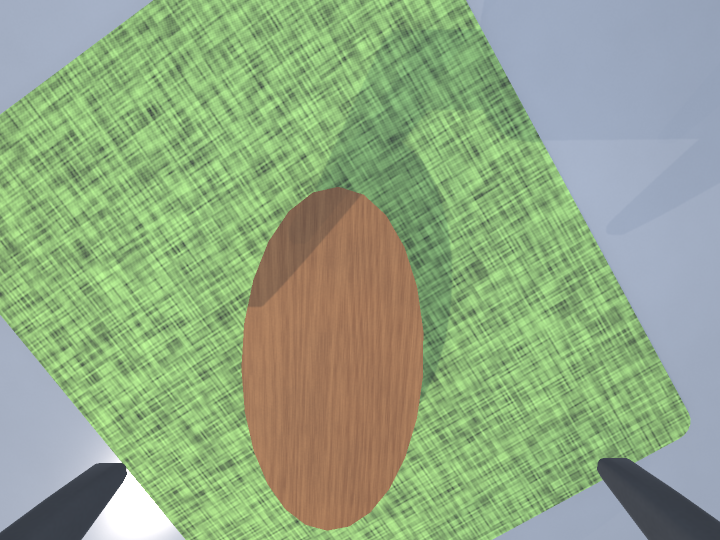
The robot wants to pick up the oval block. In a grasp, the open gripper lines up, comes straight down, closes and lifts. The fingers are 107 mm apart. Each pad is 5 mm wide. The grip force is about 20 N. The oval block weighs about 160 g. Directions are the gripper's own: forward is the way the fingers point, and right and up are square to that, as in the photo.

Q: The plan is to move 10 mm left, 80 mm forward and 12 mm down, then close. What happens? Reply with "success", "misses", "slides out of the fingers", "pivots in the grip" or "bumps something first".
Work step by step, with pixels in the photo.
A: Open fingertips: (215, 370) and (461, 368)
Their height above the table: 13 mm
Way in: clear.
The fingers overlap it by 27 mm from their tips.
Width at the pads: 64 mm
Once gripped, the pads press on it head-on.
Weight: about 160 g
Center of mass: (335, 351), 11 mm horizontally from the middle of where it's gripped
The pads can hold that.
Answer: success
